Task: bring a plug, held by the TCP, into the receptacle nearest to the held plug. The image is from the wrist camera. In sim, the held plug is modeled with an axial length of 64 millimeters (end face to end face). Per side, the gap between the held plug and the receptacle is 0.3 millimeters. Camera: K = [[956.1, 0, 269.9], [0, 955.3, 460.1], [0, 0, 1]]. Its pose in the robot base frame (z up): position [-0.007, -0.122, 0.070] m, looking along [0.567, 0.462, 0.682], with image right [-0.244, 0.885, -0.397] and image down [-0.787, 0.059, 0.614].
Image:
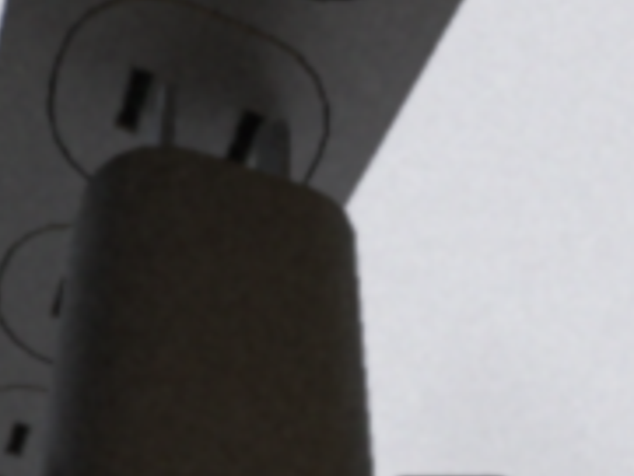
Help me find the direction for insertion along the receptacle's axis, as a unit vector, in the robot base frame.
[0.97, 0.25, 0.00]

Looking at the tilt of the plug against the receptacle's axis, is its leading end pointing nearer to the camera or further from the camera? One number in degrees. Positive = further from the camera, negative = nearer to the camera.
-9

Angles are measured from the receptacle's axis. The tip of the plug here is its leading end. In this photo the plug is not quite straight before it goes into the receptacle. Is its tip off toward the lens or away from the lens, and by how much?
Toward the lens, 9°

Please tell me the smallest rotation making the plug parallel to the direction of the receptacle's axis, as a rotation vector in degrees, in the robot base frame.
[2, -8, 3]

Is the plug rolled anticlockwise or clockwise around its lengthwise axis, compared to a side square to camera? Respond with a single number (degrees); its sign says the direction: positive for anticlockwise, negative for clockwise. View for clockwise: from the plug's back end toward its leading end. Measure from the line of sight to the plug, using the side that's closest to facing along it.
-18

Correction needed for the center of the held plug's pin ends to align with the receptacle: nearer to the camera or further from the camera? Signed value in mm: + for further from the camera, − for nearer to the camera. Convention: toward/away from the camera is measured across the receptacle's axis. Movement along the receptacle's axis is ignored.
1

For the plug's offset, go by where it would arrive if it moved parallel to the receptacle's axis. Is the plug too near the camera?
Yes

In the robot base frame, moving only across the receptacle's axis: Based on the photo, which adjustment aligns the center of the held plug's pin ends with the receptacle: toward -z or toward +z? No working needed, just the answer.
+z

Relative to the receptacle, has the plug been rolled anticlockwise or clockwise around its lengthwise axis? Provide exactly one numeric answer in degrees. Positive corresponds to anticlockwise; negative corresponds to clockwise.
1

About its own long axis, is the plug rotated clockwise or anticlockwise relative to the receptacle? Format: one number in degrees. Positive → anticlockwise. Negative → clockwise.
1
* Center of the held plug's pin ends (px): (218, 121)
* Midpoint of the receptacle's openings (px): (189, 121)
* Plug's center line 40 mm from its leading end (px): (208, 420)
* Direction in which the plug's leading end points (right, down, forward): [-0.01, -0.84, 0.54]

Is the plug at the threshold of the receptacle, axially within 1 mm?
Yes
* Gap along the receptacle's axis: 1 mm
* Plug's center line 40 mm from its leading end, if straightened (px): (210, 372)
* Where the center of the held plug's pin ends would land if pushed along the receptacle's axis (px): (218, 117)
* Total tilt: 9°
